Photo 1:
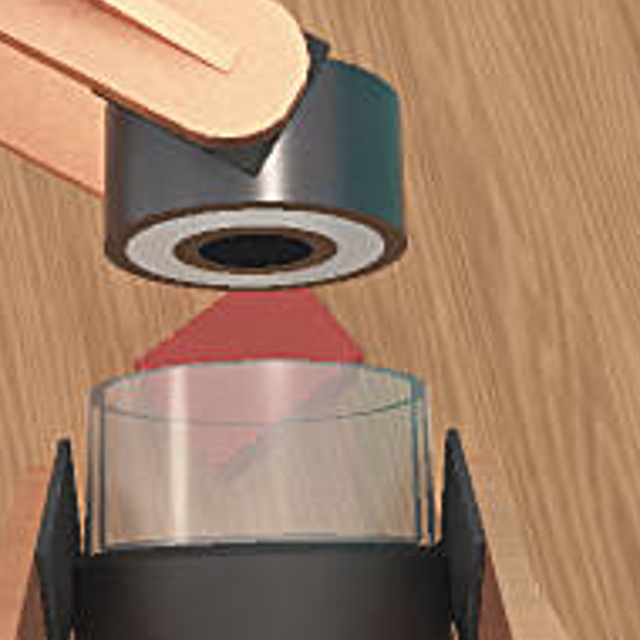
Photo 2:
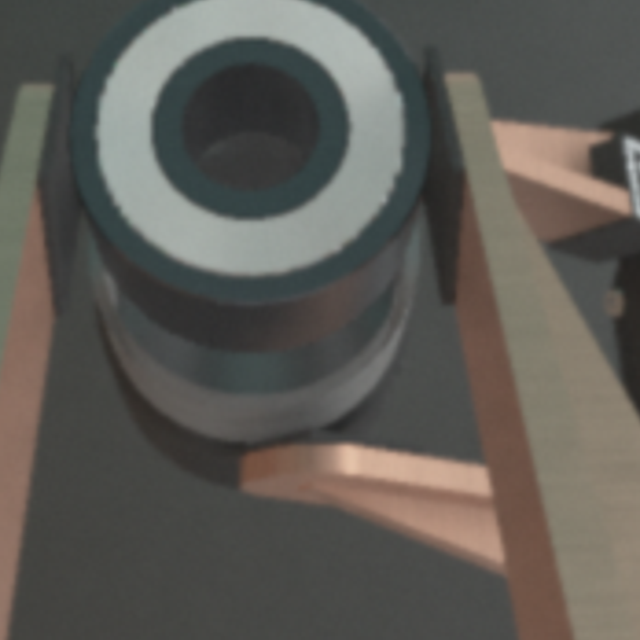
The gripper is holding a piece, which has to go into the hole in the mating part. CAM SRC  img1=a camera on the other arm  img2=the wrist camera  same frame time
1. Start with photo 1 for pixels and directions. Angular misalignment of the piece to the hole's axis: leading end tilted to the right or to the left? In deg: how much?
0°
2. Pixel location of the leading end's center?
(255, 251)
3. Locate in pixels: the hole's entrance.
(258, 396)
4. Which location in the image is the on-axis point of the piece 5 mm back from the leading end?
(255, 215)
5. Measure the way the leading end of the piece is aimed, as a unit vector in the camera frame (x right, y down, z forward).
[0.02, 0.98, -0.20]
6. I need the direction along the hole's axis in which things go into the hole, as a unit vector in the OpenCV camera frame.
[0.02, 0.98, -0.20]
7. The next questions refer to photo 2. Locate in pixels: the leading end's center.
(252, 189)
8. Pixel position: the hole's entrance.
(254, 242)
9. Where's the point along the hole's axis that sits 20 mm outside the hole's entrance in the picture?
(253, 188)
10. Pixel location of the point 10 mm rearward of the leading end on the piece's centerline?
(251, 157)
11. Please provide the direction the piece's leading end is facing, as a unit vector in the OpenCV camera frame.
[0.00, 0.48, 0.88]
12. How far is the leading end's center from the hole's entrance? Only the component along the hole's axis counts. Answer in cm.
1.94 cm
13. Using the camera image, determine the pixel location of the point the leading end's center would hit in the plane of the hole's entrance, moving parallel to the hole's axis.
(253, 242)
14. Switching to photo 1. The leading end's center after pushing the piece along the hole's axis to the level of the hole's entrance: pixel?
(258, 396)
